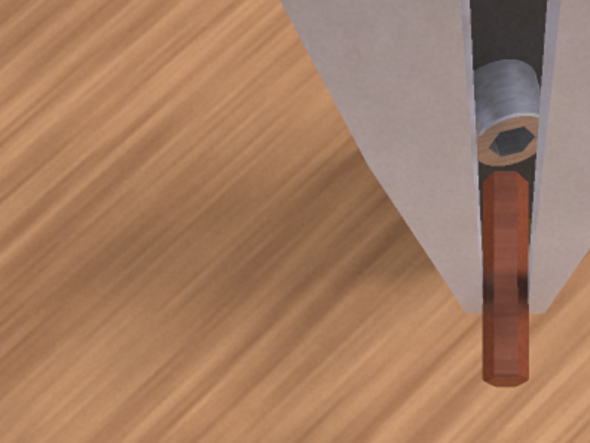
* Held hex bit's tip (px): [505, 180]
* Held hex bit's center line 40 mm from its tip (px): [505, 380]
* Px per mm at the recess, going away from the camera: 2.9
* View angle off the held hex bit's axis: 60.3 deg
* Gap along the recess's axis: 6.5 mm
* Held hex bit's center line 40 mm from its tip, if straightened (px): [559, 373]
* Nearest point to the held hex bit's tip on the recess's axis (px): [520, 172]
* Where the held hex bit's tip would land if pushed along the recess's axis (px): [497, 150]
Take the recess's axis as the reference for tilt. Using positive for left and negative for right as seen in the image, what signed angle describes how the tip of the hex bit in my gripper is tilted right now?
-14.4°
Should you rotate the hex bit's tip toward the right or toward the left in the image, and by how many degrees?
Toward the left, 14.4°
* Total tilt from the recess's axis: 14.5 deg
